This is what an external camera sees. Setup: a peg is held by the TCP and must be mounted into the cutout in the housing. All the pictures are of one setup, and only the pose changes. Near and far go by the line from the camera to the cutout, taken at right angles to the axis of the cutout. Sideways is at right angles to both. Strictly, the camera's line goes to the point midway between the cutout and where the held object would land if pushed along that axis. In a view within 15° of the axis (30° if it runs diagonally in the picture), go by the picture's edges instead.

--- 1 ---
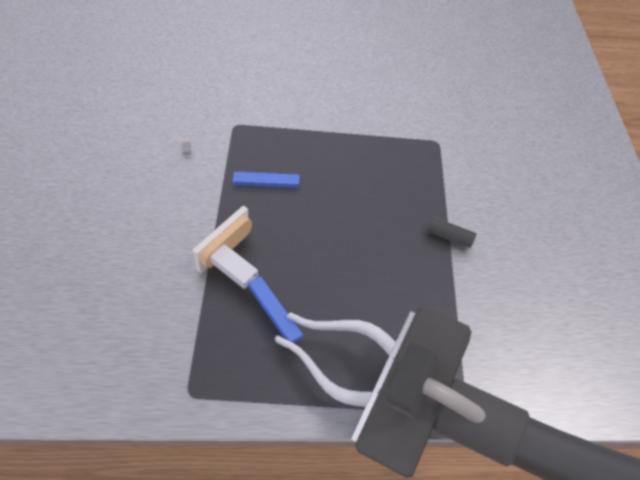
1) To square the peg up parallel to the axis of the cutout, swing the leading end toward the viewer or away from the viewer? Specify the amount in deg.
toward, 7°
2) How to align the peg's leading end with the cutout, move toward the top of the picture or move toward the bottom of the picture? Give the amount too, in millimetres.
down, 1 mm
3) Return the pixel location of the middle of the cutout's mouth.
(251, 279)
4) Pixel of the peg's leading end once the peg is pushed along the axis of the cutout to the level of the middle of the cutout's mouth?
(252, 279)
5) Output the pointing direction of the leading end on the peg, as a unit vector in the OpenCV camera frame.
[-0.57, -0.70, 0.43]

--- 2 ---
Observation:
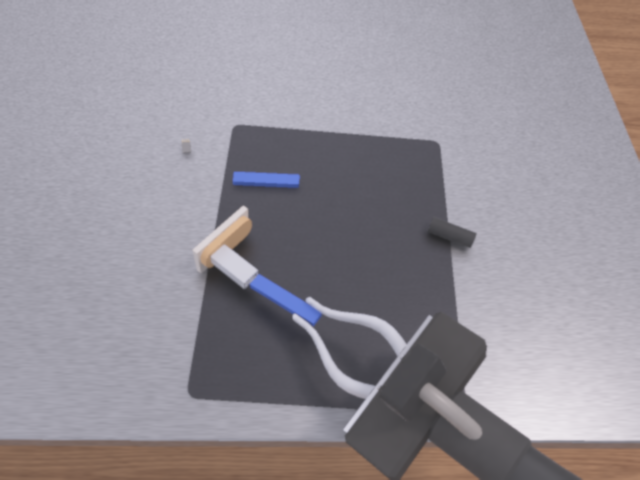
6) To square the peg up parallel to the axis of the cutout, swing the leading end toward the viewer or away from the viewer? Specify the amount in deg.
toward, 3°
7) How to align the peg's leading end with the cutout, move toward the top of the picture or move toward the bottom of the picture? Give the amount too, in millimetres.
down, 1 mm
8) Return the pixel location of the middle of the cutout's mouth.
(251, 279)
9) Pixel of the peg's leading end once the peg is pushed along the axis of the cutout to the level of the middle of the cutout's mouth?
(251, 278)
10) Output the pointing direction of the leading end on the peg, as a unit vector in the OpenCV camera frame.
[-0.82, -0.46, 0.33]

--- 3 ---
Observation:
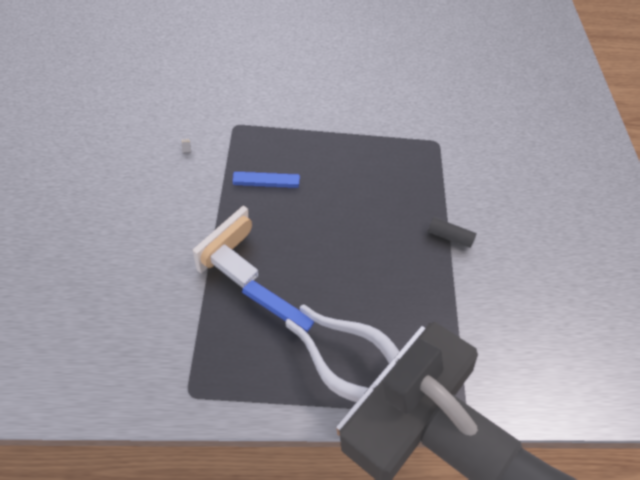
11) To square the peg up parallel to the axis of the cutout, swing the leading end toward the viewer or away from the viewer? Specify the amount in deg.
away, 2°
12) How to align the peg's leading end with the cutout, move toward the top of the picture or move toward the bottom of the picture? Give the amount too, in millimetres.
up, 8 mm
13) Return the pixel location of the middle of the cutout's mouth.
(251, 279)
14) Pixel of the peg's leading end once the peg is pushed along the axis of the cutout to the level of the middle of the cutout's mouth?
(246, 285)
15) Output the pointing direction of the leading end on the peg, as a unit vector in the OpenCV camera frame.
[-0.83, -0.50, 0.25]

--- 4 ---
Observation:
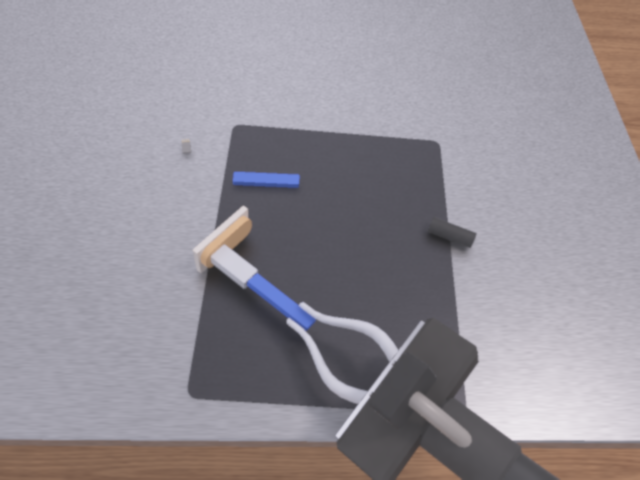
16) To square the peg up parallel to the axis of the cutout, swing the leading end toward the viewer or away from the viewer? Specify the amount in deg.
toward, 1°
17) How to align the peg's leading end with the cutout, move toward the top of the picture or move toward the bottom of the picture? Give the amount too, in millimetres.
down, 1 mm
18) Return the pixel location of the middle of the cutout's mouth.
(251, 279)
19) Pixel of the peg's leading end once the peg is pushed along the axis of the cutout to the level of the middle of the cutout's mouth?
(250, 278)
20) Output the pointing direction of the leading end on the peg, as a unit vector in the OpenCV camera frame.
[-0.77, -0.56, 0.30]

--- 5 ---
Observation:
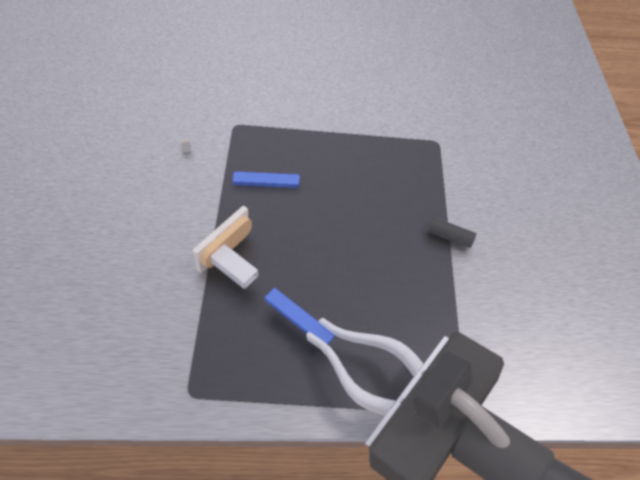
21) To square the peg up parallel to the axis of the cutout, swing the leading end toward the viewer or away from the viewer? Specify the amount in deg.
0°
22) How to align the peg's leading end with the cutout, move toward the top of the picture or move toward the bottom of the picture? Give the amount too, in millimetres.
0 mm
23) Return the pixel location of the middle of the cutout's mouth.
(251, 279)
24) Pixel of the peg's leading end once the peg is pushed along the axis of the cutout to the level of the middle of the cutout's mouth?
(251, 279)
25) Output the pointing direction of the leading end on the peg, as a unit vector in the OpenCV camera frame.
[-0.77, -0.56, 0.29]

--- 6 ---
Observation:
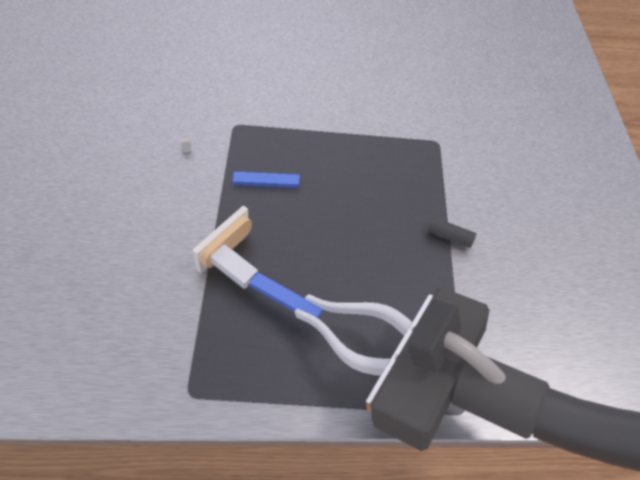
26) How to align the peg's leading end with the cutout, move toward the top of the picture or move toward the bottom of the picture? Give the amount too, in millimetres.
down, 2 mm
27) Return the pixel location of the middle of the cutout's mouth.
(251, 279)
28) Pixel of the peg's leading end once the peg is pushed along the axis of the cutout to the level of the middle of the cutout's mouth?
(252, 277)
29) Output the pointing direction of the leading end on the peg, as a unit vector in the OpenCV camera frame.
[-0.85, -0.44, 0.28]

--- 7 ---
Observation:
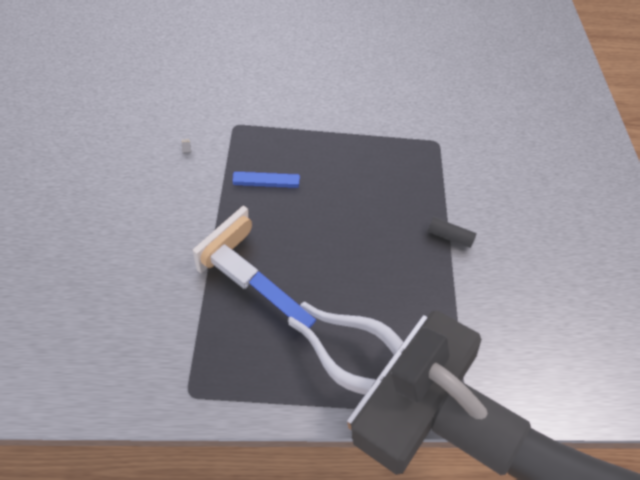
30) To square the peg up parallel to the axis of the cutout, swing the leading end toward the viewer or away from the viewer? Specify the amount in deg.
0°
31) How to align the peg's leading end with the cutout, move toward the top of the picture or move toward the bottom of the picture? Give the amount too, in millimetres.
down, 4 mm
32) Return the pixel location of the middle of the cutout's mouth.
(251, 279)
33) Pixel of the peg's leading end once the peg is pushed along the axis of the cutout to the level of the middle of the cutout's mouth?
(253, 277)
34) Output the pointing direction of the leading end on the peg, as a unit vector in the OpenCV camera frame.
[-0.75, -0.58, 0.30]

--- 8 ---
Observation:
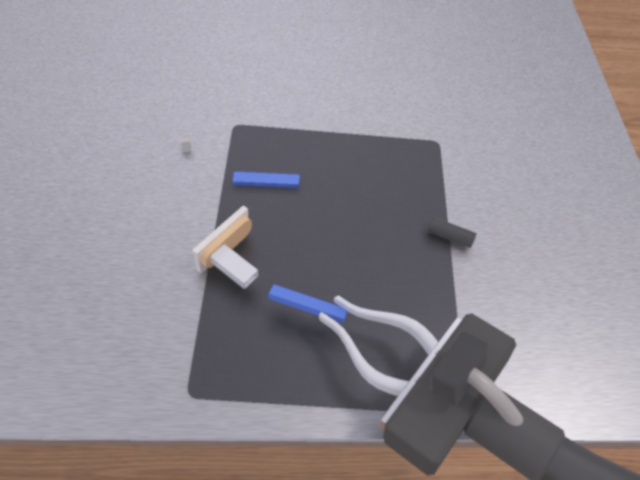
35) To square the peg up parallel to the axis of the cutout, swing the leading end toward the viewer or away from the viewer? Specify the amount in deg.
away, 8°
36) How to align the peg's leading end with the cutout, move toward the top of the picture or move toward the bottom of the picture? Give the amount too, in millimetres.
down, 3 mm
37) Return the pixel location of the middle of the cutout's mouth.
(251, 279)
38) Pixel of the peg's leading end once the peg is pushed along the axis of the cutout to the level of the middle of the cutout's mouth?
(251, 275)
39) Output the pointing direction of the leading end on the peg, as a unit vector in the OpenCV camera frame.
[-0.95, -0.31, 0.11]
